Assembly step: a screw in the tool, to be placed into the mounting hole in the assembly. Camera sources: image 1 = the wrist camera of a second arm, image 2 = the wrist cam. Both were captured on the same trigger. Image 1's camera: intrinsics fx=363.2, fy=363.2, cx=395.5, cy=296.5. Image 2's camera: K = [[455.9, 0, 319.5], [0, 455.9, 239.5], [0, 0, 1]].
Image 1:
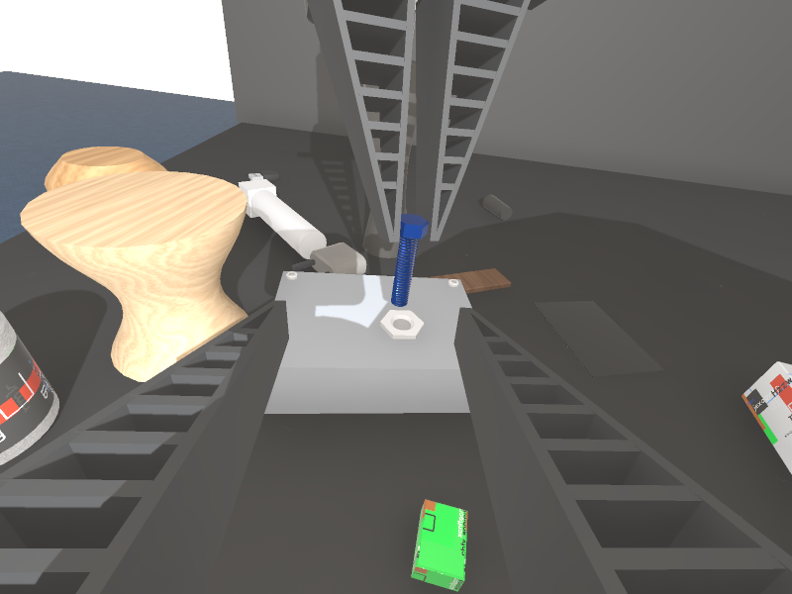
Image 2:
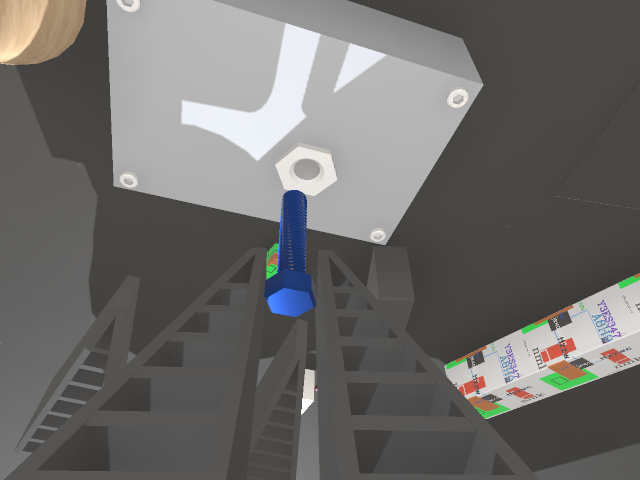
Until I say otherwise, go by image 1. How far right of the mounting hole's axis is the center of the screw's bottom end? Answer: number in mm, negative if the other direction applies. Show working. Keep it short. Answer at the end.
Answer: Tip at (399, 302), mounting hole at (402, 322)
Gap along the axis ≈ 12.9 mm
Pushed straight in, it lands at (395, 323)
Its miss has a component of 6.2 px left
Scale that way ≈ 2.07 px/mm
Offset = 6.2 / 2.07 = 3.0 mm
=> -3.0
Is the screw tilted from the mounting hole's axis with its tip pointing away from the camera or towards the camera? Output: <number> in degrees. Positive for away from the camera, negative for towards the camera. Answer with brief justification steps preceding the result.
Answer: If it were straight, the screw would be seen about 54° from end-on
It's seen about 56° from end-on
Its back end leans 56 - 54 = 2° away from the camera, so its tip points towards the camera
=> -2
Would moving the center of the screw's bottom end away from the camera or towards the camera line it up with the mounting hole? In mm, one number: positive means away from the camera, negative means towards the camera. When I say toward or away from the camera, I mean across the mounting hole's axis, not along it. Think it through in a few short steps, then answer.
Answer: Image 1: tip at (399, 302), mounting hole at (402, 322)
Image 2: tip at (294, 198), mounting hole at (306, 172)
Let g be the gap along the axis, d the offset away from image 1's camera, and s the offset to the right in image 1
s ≈ -3.0 mm
In image 1 it looks 8.8 mm out along the axis: 0.77 g + 0.64 d + 0.01 s = 8.8
In image 2 it looks 8.4 mm out along the axis: 0.63 g - 0.7 d + 0.33 s = 8.4
Solving: g = 12.9 mm, d = -1.8 mm
=> 1.8
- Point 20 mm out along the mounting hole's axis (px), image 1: (408, 288)
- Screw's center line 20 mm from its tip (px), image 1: (405, 264)
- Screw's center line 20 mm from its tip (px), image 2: (292, 244)
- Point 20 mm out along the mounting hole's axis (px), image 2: (304, 214)
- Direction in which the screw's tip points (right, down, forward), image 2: [-0.01, -0.71, 0.70]
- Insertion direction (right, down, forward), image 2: [0.01, -0.74, 0.68]
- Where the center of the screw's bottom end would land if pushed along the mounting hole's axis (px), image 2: (296, 172)
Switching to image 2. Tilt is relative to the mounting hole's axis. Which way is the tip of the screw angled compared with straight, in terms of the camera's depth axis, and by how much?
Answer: Away from the camera, 2°
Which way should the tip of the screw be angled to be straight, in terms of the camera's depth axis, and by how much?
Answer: Toward the camera, 2°
